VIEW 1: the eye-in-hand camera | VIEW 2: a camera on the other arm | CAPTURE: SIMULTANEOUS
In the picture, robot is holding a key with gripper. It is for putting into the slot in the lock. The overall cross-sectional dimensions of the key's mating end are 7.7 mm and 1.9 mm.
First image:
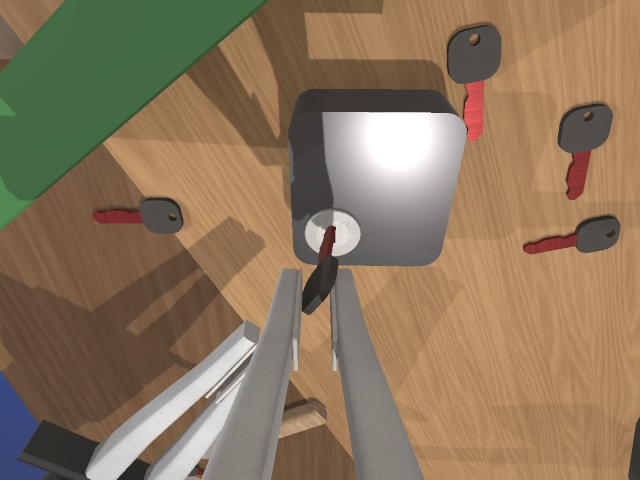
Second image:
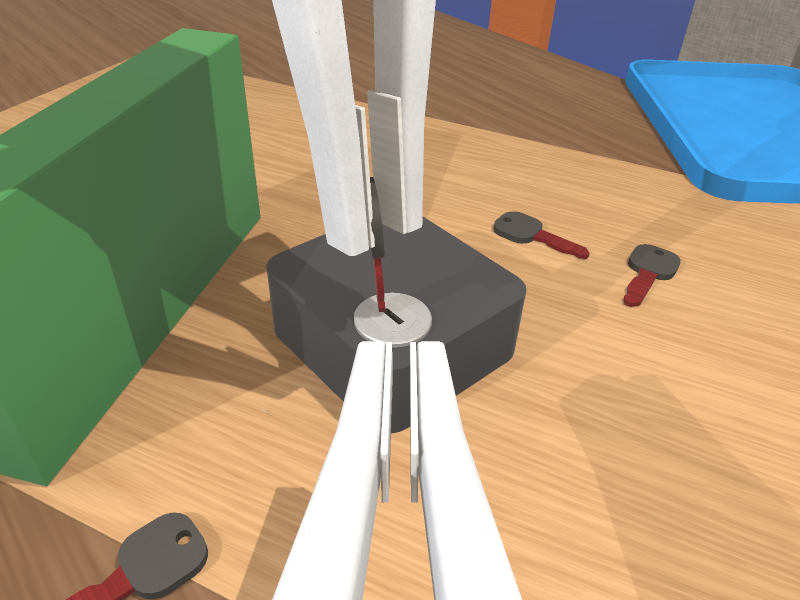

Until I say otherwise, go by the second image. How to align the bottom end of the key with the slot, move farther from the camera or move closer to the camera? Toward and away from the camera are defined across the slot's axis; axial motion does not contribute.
closer
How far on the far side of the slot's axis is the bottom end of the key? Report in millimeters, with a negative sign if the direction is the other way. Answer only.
2
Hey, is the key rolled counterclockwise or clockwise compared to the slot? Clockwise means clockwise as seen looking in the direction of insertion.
clockwise
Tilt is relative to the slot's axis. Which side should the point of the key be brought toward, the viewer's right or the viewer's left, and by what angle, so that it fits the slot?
The viewer's left, 4°
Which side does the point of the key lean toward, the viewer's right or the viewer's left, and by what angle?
The viewer's right, 4°
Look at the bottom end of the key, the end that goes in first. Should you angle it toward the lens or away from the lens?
toward
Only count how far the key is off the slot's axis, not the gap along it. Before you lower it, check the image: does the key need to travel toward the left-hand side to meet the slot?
No
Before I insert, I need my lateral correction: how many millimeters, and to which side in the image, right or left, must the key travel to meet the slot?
3 mm, right
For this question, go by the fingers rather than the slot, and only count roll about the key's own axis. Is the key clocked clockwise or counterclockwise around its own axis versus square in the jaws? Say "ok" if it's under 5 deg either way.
clockwise
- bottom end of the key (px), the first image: [329, 228]
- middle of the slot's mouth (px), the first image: [332, 234]
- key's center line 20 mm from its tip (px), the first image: [323, 259]
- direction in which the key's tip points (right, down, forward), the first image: [0.13, -0.58, 0.80]
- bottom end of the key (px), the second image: [381, 309]
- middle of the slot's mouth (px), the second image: [392, 316]
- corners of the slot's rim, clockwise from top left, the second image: [381, 310], [387, 308], [404, 321], [398, 324]
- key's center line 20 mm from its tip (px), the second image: [376, 257]
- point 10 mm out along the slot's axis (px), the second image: [393, 290]
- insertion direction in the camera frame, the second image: [-0.04, 0.77, 0.63]
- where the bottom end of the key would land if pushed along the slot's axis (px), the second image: [381, 311]
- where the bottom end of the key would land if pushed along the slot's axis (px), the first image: [329, 227]
